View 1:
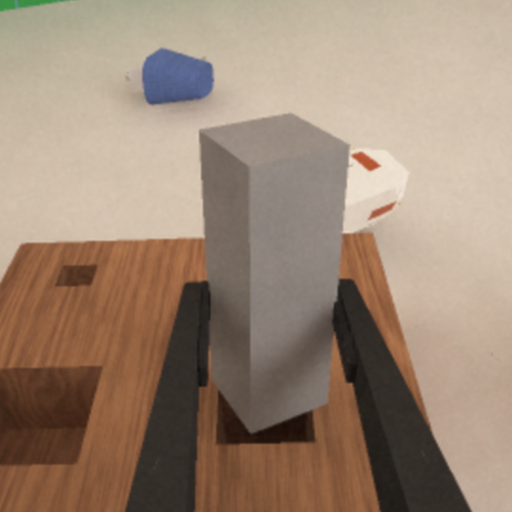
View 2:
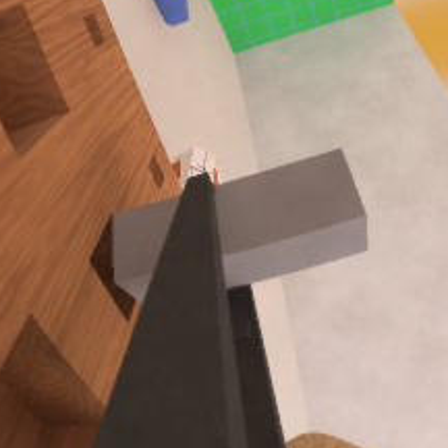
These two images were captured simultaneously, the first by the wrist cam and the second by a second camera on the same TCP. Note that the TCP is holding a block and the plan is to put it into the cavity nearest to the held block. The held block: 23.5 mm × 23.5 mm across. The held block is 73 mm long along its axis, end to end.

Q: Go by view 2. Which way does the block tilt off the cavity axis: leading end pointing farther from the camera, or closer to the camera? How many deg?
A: closer, 3°
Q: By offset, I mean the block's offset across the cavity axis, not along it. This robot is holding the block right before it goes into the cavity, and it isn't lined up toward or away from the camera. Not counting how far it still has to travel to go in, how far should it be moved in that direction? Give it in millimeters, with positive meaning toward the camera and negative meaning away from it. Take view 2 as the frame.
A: +3.5 mm
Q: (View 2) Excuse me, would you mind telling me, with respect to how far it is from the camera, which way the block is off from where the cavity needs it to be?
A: Too far from the camera
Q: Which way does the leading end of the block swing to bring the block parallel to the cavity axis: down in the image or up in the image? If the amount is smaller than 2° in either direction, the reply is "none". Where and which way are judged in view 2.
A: none
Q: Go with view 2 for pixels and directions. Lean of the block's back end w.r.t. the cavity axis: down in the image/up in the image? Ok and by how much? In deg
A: 0°
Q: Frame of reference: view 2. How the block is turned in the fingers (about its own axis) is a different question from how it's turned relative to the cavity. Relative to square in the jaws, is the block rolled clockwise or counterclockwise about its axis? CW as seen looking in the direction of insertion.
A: counterclockwise
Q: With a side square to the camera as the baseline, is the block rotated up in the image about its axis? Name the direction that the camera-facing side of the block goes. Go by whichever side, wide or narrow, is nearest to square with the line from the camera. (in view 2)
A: yes
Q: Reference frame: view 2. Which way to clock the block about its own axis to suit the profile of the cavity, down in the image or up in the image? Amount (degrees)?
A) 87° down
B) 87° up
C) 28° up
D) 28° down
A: C
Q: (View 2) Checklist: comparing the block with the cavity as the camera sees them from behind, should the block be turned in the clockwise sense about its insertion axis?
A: Yes
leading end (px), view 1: (268, 391)
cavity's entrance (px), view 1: (264, 406)
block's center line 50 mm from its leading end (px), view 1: (270, 231)
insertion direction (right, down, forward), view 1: [0.04, 0.79, 0.61]
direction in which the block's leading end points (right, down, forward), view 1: [0.01, 0.82, 0.57]
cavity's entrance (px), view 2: (119, 267)
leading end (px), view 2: (130, 261)
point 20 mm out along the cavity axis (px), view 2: (177, 253)
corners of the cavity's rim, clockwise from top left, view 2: (111, 212), (144, 272), (128, 324), (88, 260)
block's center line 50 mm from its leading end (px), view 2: (283, 222)
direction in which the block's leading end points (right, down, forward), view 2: [-0.95, 0.29, 0.12]
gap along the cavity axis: 2.4 mm
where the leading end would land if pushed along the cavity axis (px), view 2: (123, 263)
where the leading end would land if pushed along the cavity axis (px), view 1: (268, 397)
